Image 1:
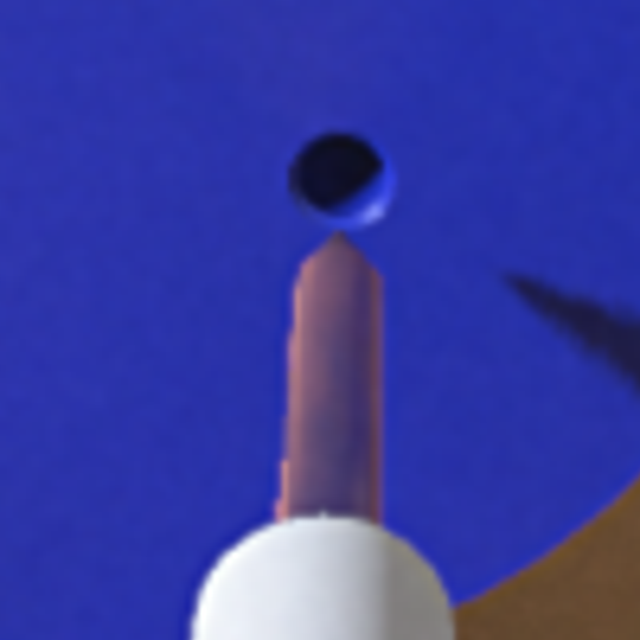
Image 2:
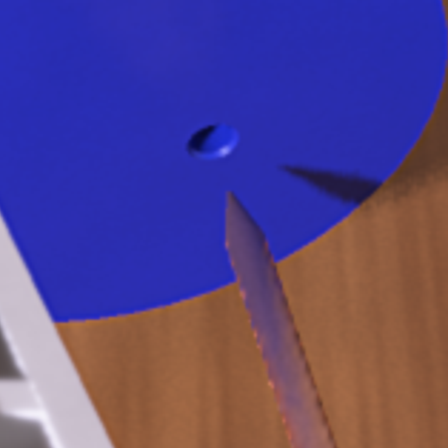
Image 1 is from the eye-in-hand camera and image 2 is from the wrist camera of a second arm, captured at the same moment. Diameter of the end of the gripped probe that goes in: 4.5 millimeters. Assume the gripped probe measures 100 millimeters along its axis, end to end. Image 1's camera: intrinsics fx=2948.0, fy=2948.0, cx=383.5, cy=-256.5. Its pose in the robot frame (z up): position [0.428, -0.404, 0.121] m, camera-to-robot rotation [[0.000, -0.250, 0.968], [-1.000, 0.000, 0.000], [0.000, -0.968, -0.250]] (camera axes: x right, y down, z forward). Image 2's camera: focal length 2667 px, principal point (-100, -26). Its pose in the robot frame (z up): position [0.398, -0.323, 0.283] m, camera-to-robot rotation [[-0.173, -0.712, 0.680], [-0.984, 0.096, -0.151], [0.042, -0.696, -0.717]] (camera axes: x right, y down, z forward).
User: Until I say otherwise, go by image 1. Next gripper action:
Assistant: It's lined up and straight, so guide it straight in.
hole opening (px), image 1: (341, 180)
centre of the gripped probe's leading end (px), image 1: (340, 236)
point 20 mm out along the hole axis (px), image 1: (336, 338)
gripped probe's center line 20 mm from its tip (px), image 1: (333, 410)
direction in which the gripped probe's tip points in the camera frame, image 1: [0.00, -0.25, 0.97]
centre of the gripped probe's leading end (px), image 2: (229, 192)
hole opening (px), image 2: (212, 142)
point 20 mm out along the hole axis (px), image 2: (259, 282)
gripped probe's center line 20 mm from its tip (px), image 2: (277, 337)
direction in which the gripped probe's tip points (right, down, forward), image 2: [-0.17, -0.71, 0.68]
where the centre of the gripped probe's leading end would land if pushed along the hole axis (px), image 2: (213, 143)
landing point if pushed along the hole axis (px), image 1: (342, 183)
